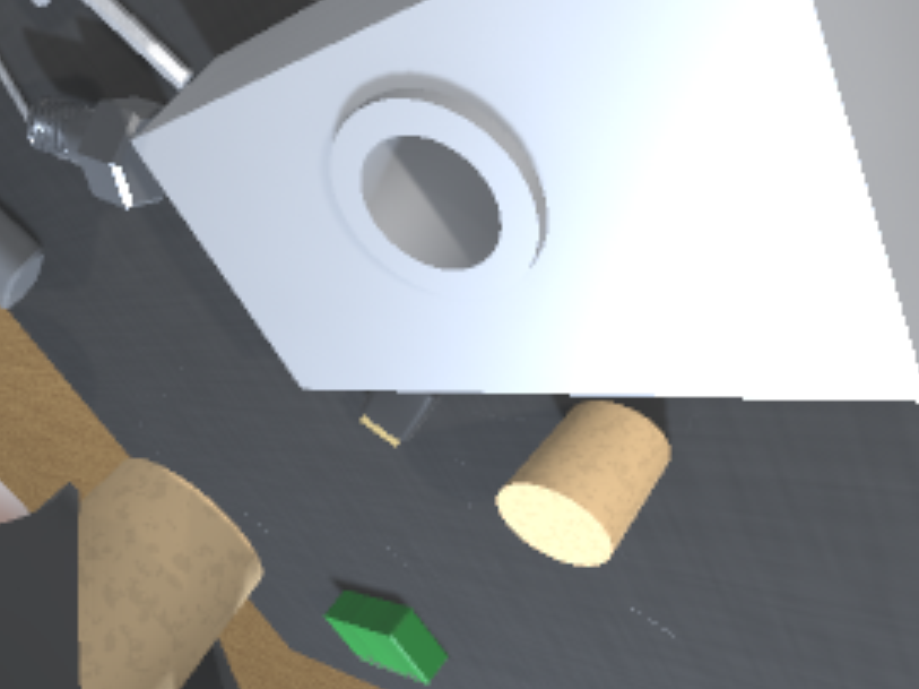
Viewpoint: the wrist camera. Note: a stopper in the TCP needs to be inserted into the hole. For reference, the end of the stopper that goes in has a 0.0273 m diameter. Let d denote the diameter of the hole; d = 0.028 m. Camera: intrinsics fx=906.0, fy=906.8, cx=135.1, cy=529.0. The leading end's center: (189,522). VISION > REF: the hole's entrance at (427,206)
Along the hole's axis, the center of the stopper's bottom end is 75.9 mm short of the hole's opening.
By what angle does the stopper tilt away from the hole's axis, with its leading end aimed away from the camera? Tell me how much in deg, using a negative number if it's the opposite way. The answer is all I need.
2
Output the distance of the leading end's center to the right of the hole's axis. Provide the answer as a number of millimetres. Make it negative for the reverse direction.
4.8
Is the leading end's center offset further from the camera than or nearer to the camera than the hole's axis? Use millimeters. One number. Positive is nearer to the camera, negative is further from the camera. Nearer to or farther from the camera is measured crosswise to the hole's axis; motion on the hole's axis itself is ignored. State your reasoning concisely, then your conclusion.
Leading end at (189,522), hole at (427,206)
Gap along the axis ≈ 75.9 mm
Pushed straight in, it lands at (487,181)
Its miss has a component of 57.1 px nearer to the camera
Scale that way ≈ 4.32 px/mm
Offset = 57.1 / 4.32 = 13.2 mm
Final answer: 13.2
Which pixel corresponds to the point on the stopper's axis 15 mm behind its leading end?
(121,600)
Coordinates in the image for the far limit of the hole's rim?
(394,245)
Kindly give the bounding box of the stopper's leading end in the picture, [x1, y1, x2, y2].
[121, 457, 262, 582]
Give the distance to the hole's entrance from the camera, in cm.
17.7 cm
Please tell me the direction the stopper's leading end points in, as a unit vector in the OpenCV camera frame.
[0.64, -0.72, 0.26]
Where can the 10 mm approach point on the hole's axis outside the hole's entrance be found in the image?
(394,243)
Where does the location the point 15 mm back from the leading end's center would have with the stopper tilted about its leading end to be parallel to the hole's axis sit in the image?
(121,600)
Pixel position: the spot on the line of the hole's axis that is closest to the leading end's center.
(150,518)
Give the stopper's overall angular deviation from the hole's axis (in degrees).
2
